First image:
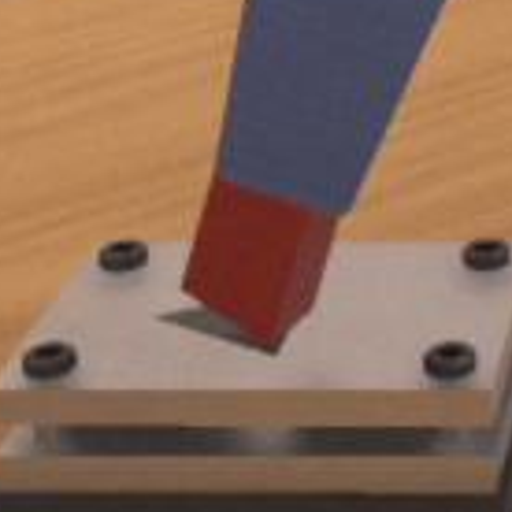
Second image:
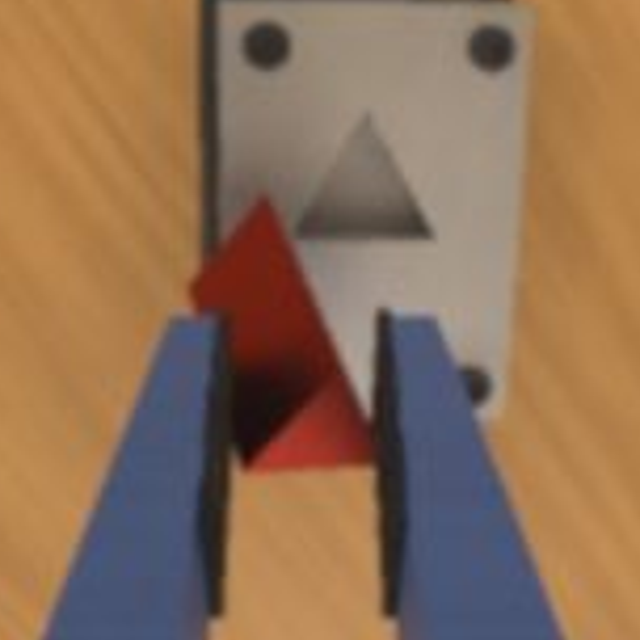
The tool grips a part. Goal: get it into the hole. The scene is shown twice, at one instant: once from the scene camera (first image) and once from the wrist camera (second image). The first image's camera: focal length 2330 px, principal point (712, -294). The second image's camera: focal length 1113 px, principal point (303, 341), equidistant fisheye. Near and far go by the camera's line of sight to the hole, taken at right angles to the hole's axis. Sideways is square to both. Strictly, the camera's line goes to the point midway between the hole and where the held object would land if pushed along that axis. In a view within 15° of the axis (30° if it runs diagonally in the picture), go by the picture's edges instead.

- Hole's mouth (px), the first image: (247, 316)

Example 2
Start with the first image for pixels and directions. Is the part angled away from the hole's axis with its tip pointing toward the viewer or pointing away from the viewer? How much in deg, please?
4° toward

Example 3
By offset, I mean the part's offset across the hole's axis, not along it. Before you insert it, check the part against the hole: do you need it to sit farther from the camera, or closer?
Farther

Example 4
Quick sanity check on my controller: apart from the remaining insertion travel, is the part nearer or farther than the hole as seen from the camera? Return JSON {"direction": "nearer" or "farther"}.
{"direction": "nearer"}
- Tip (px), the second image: (254, 255)
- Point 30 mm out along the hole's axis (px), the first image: (231, 84)

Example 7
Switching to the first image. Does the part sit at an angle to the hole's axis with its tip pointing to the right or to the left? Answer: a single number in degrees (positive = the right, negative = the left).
-19
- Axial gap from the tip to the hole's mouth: 7.4 mm
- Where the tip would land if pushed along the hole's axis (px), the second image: (250, 238)
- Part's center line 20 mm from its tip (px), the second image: (294, 357)
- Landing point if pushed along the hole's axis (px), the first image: (258, 374)
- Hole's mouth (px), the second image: (364, 199)

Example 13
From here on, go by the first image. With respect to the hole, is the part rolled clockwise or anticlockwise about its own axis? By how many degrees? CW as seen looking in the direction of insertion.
6° clockwise

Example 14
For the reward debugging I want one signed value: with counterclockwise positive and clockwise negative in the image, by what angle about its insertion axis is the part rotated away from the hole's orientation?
-6°
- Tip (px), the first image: (254, 315)
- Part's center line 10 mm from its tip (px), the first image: (278, 233)
